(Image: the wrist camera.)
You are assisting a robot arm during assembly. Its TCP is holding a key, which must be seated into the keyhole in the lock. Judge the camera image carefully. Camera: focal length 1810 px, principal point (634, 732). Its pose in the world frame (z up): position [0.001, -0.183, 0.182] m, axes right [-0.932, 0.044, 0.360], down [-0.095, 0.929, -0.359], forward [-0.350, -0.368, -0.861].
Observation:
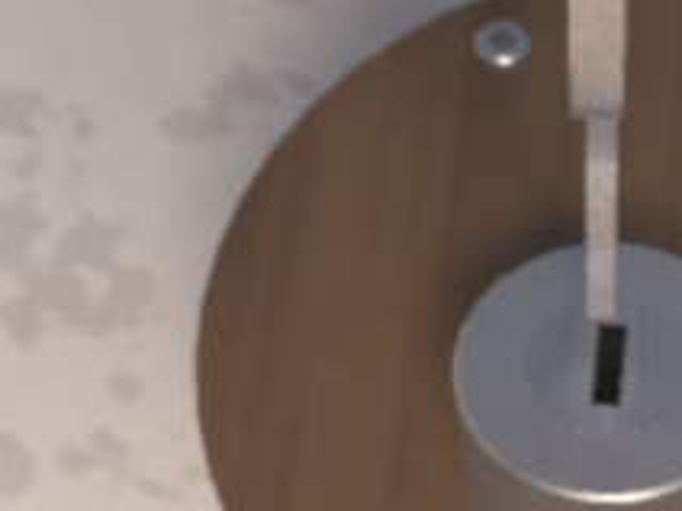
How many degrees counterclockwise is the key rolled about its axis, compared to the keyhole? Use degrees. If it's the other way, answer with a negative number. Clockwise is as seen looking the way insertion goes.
3

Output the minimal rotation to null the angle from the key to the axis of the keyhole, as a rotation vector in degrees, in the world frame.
[-1, 0, 0]

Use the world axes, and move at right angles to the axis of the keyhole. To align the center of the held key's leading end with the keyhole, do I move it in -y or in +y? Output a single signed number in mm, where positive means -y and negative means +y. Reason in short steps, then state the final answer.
Move right ≈ 0.7 mm, along [-0.94, 0.04, 0.34]
Move away from the camera ≈ -5.0 mm, along [-0.05, -1.00, -0.02]
y: 0.7 × 0.04 + -5.0 × -1.0 = 5.0 mm
So: -5.0

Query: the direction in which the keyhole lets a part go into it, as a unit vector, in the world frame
[-0.34, 0.04, -0.94]

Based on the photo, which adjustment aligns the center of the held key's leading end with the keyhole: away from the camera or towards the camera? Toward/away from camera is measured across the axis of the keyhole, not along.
towards

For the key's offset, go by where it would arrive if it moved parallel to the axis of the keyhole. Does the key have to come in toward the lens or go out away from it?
in

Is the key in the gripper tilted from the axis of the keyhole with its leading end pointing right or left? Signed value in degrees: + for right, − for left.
0

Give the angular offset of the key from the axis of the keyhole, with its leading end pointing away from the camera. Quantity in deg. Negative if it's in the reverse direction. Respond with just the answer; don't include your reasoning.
-1

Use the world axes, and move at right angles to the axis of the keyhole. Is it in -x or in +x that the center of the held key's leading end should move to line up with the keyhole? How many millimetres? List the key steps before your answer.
Move right ≈ 0.7 mm, along [-0.94, 0.04, 0.34]
Move away from the camera ≈ -5.0 mm, along [-0.05, -1.00, -0.02]
x: 0.7 × -0.94 + -5.0 × -0.05 = -0.4 mm
So: 0.4 mm -x
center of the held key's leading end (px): (601, 310)
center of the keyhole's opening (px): (609, 364)
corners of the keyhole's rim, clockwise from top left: (598, 323), (627, 325), (620, 406), (590, 404)
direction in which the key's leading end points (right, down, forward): [-0.02, 0.43, 0.90]
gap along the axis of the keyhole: 0.2 mm
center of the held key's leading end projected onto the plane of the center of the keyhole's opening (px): (601, 312)
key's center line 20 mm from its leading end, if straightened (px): (601, 130)
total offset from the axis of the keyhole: 5.1 mm
